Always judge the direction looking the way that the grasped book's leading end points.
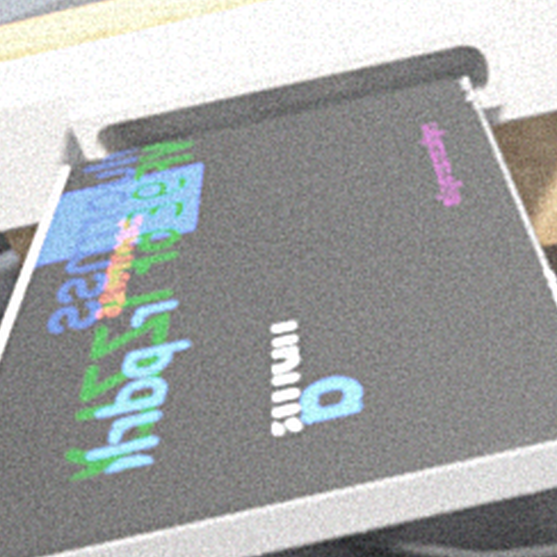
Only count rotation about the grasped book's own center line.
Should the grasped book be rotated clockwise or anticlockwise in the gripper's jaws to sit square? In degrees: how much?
Clockwise, 9°
